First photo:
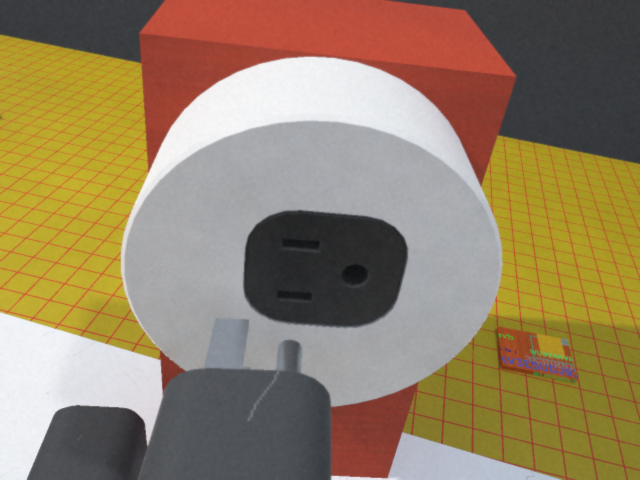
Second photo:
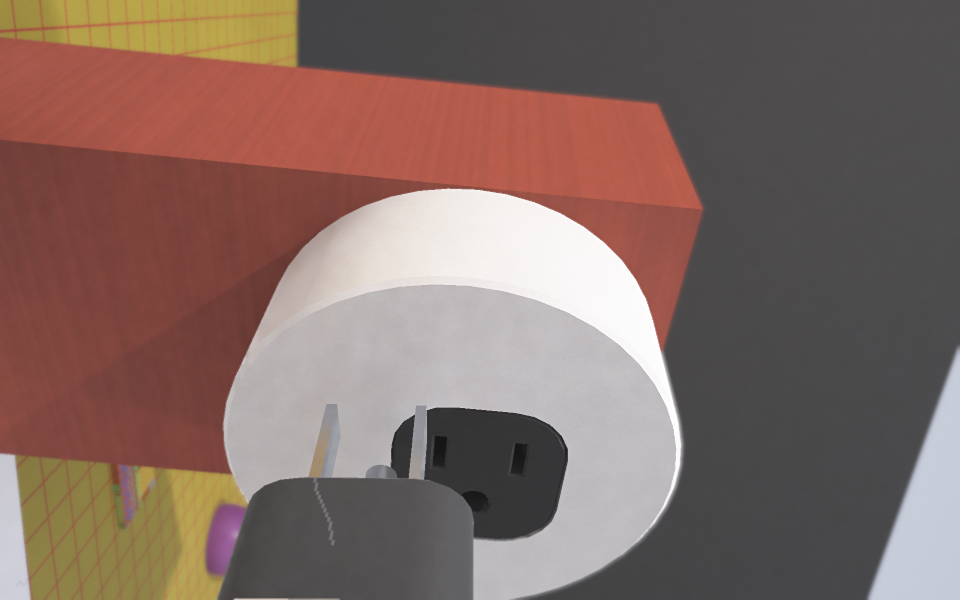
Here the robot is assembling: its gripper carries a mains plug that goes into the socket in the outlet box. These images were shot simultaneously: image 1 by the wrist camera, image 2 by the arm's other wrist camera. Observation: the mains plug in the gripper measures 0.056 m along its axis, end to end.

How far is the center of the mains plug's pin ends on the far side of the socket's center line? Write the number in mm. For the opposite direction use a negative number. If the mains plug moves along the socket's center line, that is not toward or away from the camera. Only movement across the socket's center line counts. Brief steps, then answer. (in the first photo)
The first photo: tip at (260, 345), socket at (324, 273)
The second photo: tip at (379, 445), socket at (476, 479)
Let g be the gap along the axis, d the offset away from the first photo's camera, and s the offset to the right in the first photo
s ≈ -11.8 mm
In the first photo it looks 13.7 mm out along the axis: 0.64 g + 0.76 d + 0.06 s = 13.7
In the second photo it looks -14.6 mm across the axis (right is positive): -1.0 d + 0.01 s = -14.6
Solving: g = 5.3 mm, d = 14.5 mm
=> 14.5
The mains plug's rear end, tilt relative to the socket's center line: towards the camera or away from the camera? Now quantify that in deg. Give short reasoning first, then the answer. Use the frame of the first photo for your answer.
Tip at (260, 345)
20 mm back along its center line: (248, 430)
If it were straight, that would be at (251, 433)
The difference has a component of 2.9 px towards the camera
At about 3.63 px/mm, that's 2.9 / 3.63 = 0.8 mm
Its rear end leans asin(0.8 / 20) = 2° that way, so its tip points away from the camera
=> 2° towards
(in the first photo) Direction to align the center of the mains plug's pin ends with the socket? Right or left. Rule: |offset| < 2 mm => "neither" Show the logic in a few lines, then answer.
Tip at (260, 345), socket at (324, 273)
Gap along the axis ≈ 5.2 mm
Pushed straight in, it lands at (262, 326)
Its miss has a component of 60.1 px left
Scale that way ≈ 5.09 px/mm
Offset = 60.1 / 5.09 = 11.8 mm
=> right
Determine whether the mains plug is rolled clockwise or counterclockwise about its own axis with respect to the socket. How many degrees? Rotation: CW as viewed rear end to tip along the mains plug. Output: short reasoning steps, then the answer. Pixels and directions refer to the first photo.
Across its tip, its midline runs from (218, 344) to (301, 347)
Matched to the socket, that would run from (218, 342) to (301, 349)
So it's rolled about 4° counterclockwise
=> 4° counterclockwise
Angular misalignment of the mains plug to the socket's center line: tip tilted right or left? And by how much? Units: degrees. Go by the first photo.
1° right
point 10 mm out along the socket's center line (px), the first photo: (325, 310)
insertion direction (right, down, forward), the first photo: [-0.03, -0.58, 0.81]
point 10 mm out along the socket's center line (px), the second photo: (473, 529)
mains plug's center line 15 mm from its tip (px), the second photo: (367, 525)
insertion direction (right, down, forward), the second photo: [0.04, -0.57, 0.82]
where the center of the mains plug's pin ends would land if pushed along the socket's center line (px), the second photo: (384, 421)
